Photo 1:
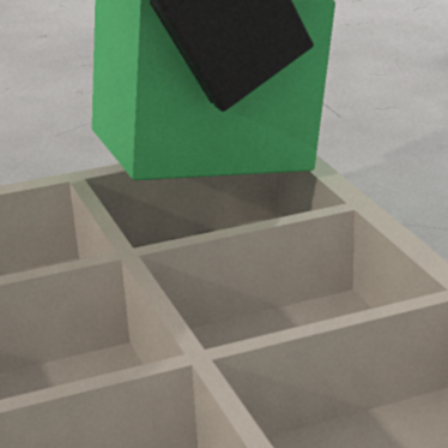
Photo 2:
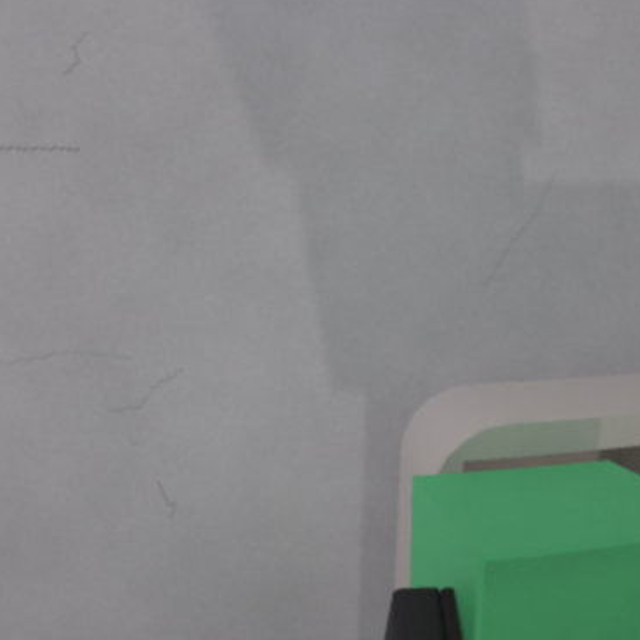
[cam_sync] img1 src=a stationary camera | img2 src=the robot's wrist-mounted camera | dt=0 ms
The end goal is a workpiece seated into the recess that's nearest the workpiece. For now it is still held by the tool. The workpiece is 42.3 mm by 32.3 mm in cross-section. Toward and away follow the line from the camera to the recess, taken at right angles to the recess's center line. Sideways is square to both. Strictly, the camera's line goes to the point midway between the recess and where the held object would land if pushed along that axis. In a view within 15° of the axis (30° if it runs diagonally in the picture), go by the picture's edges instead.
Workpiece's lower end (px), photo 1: (200, 151)
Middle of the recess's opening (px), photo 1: (211, 190)
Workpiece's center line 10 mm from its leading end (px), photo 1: (203, 108)
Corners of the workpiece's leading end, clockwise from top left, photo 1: (94, 132), (257, 126), (310, 171), (134, 180)
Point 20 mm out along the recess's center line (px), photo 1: (206, 104)
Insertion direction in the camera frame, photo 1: [0.03, 0.85, 0.52]
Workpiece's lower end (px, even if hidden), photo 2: (507, 593)
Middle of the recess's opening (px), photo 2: (561, 581)
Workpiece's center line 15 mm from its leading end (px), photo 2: (538, 630)
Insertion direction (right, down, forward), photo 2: [-0.06, -0.07, 1.00]
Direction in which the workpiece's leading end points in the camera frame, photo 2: [-0.05, 0.07, 1.00]
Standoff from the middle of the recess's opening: 4.7 mm
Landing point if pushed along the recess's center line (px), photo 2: (498, 579)
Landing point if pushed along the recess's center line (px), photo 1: (201, 170)
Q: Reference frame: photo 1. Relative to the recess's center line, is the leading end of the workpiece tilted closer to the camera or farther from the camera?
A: Closer
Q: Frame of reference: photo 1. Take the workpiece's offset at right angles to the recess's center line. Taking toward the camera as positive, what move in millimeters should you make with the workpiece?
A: 11.4 mm
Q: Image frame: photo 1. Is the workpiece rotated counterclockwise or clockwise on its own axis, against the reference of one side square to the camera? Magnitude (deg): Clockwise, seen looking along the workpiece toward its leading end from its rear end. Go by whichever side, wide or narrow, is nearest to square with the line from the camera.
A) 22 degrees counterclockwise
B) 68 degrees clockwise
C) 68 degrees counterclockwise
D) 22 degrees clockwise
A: A
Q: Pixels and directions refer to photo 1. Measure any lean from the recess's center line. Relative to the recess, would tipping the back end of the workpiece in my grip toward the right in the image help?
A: No
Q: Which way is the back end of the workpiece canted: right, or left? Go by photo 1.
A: It's canted right.
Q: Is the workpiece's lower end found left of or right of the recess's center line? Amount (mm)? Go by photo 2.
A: Left, 8.3 mm
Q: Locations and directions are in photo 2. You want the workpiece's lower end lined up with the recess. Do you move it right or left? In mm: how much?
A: Right, 8.3 mm
